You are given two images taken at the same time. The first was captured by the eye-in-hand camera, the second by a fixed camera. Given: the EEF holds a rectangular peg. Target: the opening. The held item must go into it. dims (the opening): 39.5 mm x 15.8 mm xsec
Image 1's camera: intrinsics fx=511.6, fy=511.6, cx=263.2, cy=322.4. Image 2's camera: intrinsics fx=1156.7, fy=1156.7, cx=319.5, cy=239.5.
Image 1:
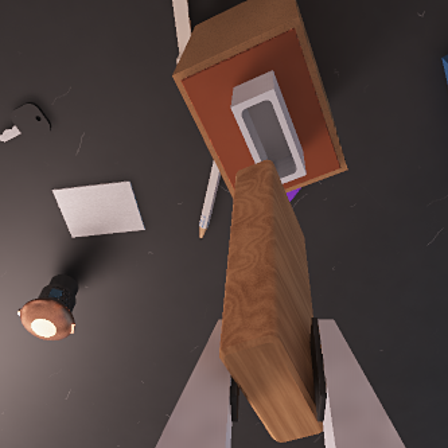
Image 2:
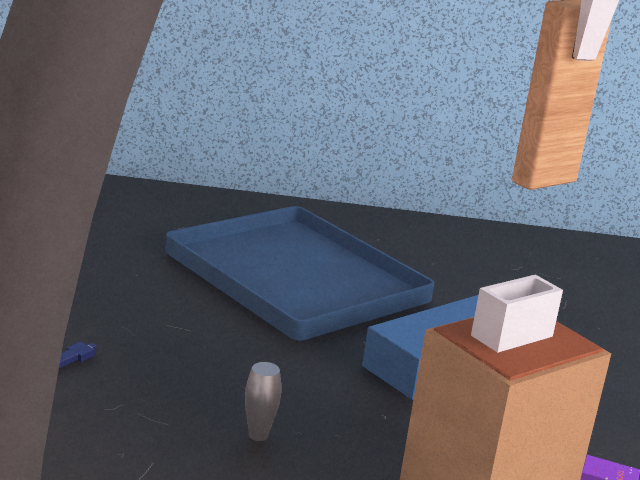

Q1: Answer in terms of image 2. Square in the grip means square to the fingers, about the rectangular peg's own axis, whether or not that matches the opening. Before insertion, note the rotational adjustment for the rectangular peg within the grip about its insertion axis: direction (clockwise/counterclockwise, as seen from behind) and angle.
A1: Clockwise, 22°
